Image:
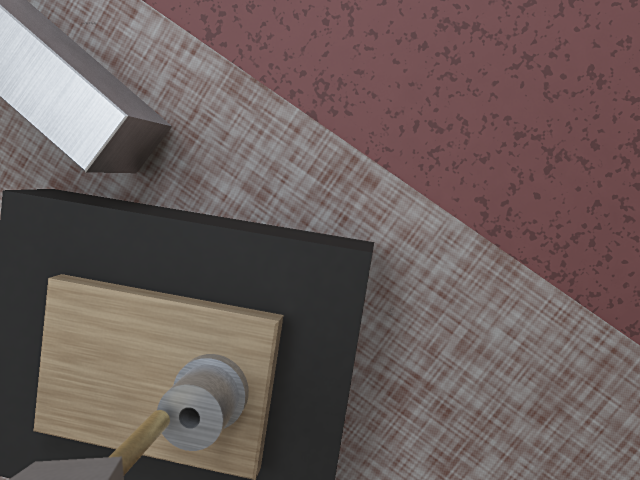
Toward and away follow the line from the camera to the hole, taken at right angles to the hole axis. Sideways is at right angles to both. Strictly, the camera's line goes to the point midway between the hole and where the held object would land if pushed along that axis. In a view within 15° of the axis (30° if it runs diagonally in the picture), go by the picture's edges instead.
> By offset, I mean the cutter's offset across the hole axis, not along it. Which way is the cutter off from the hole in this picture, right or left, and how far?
Left, 5.8 mm
